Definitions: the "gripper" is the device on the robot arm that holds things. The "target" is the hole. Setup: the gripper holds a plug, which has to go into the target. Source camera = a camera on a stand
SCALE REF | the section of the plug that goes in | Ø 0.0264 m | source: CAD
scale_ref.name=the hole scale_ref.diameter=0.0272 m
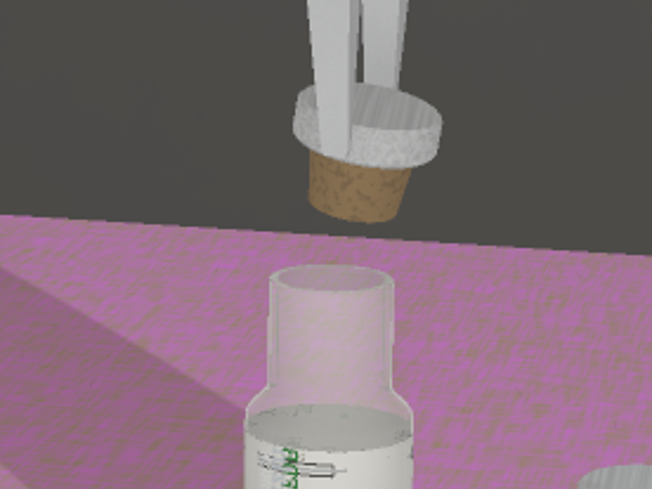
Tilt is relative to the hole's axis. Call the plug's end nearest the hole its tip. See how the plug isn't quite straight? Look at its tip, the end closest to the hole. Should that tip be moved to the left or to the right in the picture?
Right
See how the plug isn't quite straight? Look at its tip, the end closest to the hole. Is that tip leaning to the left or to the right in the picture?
Left
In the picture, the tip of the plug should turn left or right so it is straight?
right
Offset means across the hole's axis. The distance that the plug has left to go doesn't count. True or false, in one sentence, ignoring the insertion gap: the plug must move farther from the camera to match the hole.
False, it must not move farther from the camera.
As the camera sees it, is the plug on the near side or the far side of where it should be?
the far side
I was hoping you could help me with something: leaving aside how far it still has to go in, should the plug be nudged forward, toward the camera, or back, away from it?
forward
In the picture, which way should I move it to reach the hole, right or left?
left
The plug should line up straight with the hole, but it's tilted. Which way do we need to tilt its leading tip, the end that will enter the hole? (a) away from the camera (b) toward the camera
b
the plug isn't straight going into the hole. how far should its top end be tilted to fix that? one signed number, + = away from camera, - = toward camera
+9°
